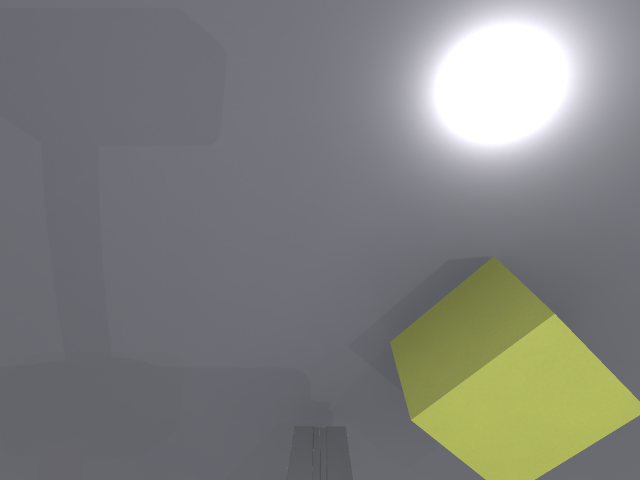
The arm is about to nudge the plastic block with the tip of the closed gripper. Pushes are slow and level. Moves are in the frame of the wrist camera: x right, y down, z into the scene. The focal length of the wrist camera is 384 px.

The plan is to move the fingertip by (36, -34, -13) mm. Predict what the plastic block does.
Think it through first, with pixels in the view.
The push goes from (320, 438) to (436, 348).
In the view, it goes mostly right.
The center of mass is at (500, 371). Projected to the push's height, it's at (493, 360).
The push's line passes above the center of mass.
Pushing right, above the center of mass, turns it clockwise.
Answer: It slides, and turns clockwise by about 30° (seen from above).
